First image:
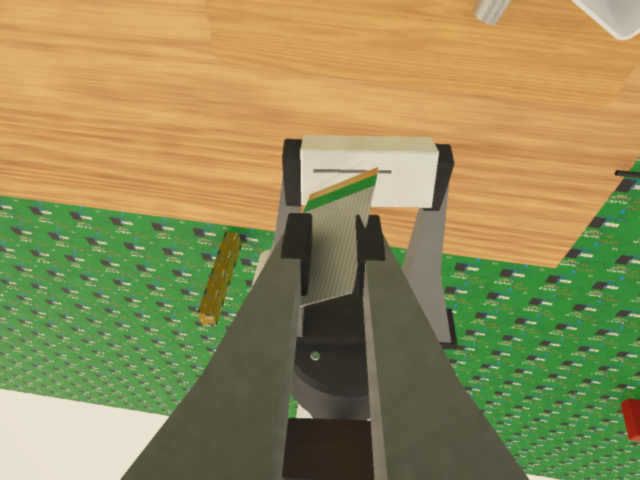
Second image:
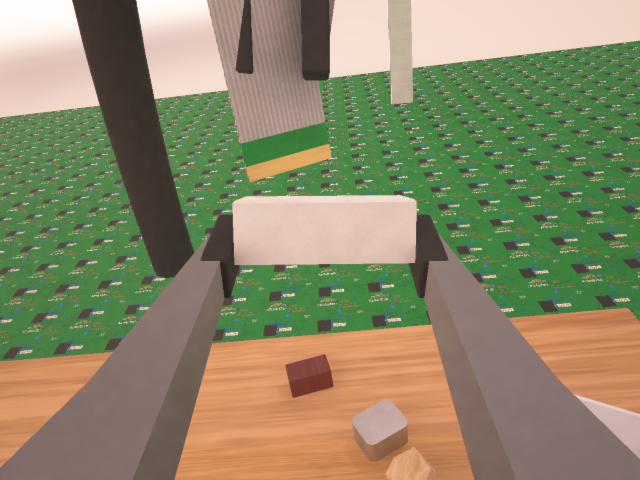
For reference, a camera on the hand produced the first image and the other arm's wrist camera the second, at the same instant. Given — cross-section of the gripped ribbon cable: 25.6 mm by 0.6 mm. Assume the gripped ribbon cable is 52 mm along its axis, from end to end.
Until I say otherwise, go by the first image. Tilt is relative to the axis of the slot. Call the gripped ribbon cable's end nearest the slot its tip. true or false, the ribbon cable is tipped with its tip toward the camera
true
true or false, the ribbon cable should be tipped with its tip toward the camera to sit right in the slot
false
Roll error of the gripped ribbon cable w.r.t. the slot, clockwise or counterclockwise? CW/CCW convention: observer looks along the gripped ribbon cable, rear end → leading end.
Counterclockwise
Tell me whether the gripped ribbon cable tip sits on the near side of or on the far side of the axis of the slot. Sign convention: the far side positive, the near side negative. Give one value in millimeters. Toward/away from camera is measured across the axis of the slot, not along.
0.3
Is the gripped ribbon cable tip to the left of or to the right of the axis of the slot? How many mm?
3.2 mm left
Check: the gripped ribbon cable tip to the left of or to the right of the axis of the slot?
Left
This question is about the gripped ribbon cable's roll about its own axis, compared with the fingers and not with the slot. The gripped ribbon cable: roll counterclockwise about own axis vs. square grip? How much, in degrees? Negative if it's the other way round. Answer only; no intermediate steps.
32.3
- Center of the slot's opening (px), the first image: (352, 171)
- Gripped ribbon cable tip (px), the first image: (343, 181)
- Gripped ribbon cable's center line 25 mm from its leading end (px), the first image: (328, 231)
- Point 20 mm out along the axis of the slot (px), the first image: (354, 196)
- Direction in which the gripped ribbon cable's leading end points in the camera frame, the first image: [0.20, -0.65, 0.73]
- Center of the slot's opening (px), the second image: (304, 197)
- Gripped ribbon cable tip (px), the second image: (292, 169)
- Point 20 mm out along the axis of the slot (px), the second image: (303, 122)
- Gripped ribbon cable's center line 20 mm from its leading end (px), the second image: (276, 92)
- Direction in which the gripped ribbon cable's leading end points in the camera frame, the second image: [0.17, 0.93, 0.34]
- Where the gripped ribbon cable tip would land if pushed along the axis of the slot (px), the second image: (292, 197)
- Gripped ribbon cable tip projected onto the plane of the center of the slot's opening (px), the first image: (342, 172)
